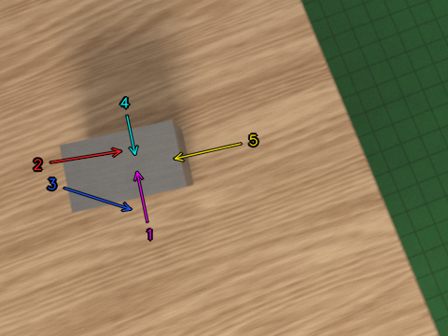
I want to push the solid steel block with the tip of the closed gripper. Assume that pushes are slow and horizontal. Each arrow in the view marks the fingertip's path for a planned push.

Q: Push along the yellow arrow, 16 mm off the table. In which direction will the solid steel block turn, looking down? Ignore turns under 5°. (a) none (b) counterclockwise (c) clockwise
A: a
